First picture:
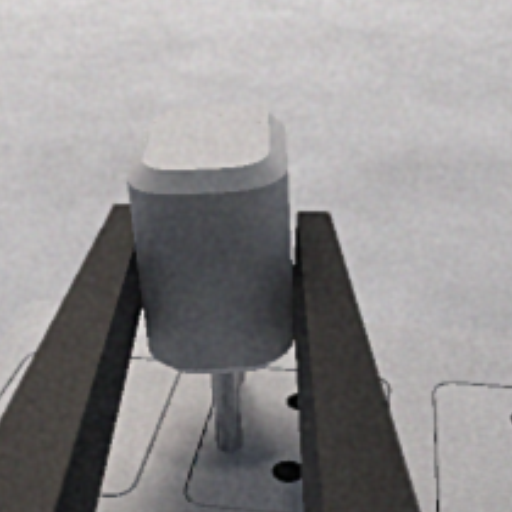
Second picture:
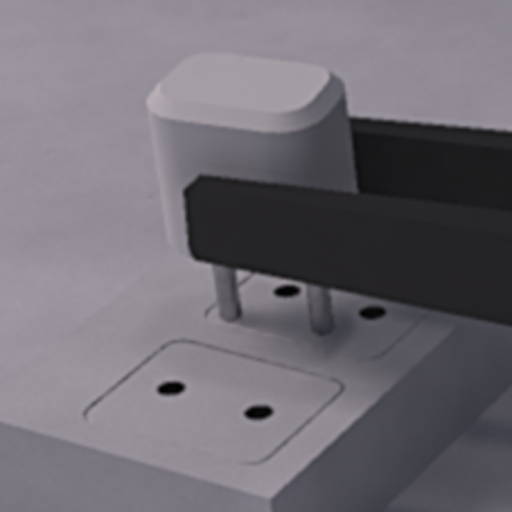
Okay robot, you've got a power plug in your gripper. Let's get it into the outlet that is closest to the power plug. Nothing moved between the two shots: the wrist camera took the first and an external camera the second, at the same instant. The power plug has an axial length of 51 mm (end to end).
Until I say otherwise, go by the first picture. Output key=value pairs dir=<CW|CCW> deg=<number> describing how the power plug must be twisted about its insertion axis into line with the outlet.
dir=CW deg=8.2
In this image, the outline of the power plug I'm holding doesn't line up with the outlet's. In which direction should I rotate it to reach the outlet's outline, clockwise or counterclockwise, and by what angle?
Clockwise, 8.2°.
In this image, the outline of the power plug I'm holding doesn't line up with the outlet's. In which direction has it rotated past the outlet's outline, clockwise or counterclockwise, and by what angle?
Counterclockwise, 8.2°.
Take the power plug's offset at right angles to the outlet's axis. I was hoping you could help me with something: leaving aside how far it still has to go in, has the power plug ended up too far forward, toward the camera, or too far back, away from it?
back
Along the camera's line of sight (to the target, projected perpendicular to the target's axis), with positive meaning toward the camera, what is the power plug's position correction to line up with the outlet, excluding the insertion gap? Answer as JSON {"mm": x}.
{"mm": 6.0}
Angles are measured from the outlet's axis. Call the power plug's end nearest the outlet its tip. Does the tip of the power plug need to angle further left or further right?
Further left
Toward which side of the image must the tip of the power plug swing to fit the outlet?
Left
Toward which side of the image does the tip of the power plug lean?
Right
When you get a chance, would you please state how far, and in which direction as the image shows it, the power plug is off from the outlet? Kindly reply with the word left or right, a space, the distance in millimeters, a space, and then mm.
left 10.8 mm
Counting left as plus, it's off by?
10.8 mm
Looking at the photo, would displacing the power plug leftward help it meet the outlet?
No
